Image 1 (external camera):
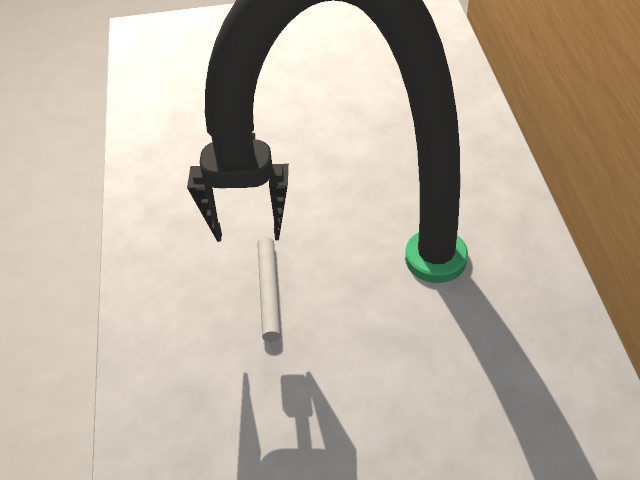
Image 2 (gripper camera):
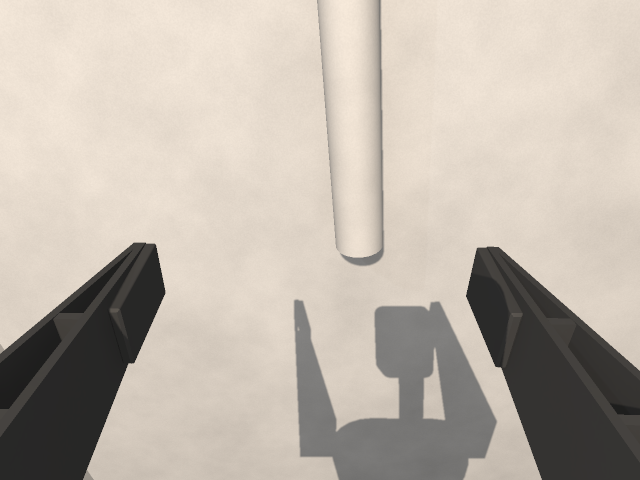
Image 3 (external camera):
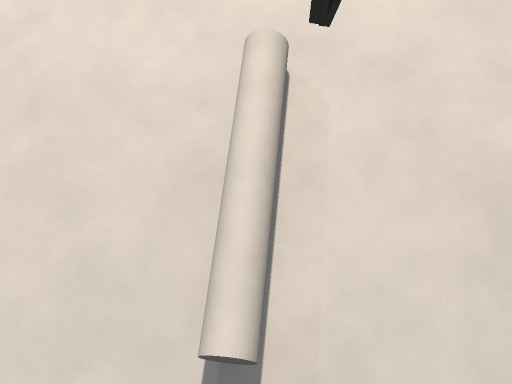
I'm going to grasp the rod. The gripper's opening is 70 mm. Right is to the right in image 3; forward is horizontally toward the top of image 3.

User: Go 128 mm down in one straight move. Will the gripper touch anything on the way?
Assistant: No
